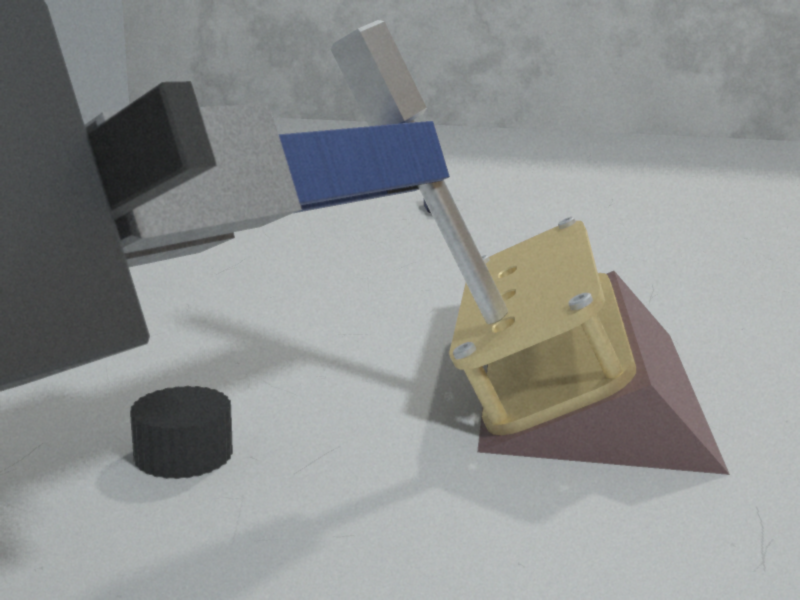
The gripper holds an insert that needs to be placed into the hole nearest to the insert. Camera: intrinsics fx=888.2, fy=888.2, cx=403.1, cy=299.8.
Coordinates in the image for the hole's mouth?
(503, 324)
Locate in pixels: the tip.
(498, 318)
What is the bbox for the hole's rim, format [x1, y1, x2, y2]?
[493, 317, 513, 331]
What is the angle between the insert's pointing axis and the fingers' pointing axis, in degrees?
74
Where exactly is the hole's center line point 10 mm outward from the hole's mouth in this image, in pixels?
(487, 293)
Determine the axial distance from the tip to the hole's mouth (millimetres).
2.5
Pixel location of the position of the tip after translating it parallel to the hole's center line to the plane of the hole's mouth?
(502, 326)
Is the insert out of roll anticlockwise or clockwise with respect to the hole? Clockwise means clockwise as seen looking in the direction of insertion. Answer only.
clockwise
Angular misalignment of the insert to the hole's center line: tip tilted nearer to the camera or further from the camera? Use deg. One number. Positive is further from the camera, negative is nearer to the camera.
0
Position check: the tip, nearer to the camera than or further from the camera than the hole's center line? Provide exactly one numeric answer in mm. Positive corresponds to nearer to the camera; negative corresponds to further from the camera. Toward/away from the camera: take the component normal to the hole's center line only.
0.9
